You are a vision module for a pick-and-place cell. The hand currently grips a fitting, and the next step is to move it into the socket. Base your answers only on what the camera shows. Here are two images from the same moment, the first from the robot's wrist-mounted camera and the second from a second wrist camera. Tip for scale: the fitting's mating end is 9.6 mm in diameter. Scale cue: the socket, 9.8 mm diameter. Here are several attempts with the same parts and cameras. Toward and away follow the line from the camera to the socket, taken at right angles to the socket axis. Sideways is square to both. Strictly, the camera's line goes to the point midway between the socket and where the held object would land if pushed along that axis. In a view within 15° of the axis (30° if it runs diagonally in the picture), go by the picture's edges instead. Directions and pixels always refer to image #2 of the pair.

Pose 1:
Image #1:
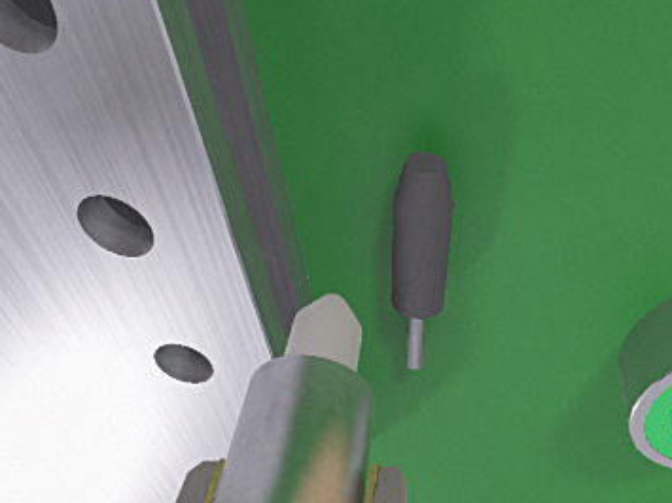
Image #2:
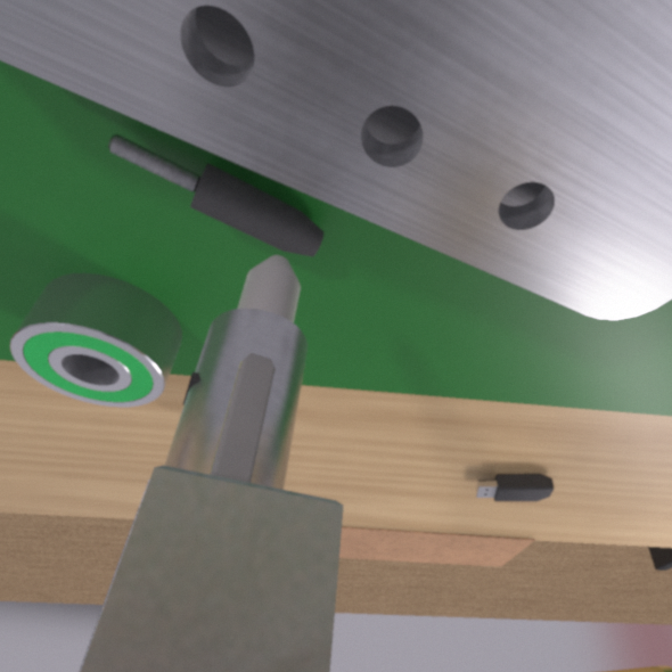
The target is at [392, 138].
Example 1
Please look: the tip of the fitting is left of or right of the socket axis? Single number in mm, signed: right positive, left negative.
-15.8
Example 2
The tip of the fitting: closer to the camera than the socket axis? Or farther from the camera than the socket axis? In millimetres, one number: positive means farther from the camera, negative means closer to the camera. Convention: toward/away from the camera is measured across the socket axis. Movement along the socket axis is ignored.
26.6
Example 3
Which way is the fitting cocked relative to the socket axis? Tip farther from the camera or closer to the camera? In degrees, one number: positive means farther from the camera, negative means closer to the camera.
-2
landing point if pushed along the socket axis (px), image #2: [282, 249]

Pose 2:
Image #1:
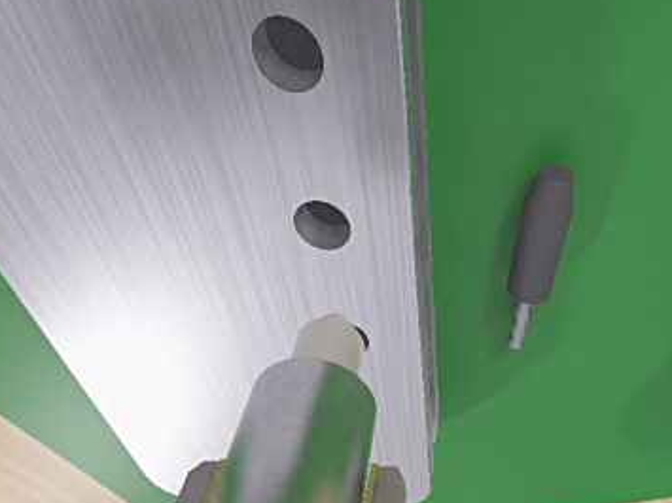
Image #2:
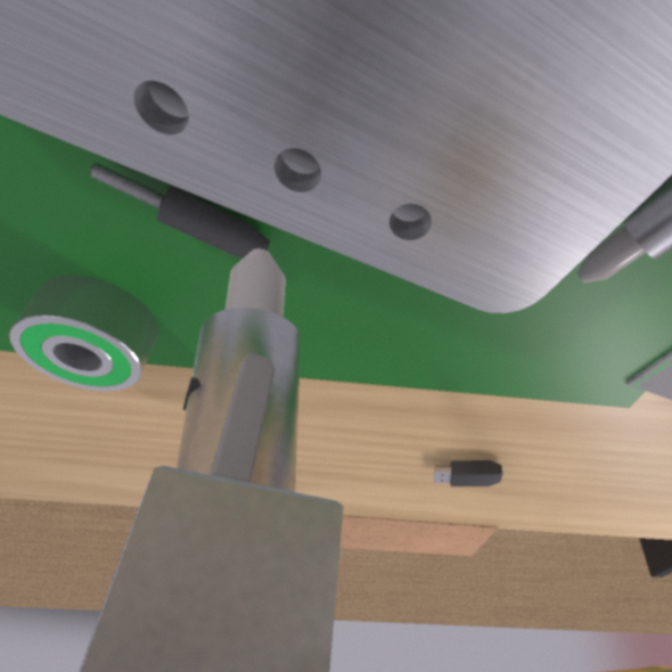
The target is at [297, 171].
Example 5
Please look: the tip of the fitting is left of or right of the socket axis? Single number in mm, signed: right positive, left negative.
-2.4
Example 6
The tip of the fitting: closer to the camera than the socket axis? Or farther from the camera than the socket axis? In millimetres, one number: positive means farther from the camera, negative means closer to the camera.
6.1
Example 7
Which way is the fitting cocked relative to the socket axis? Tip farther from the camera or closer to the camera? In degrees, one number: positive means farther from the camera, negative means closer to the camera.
-3
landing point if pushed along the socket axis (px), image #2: [280, 190]
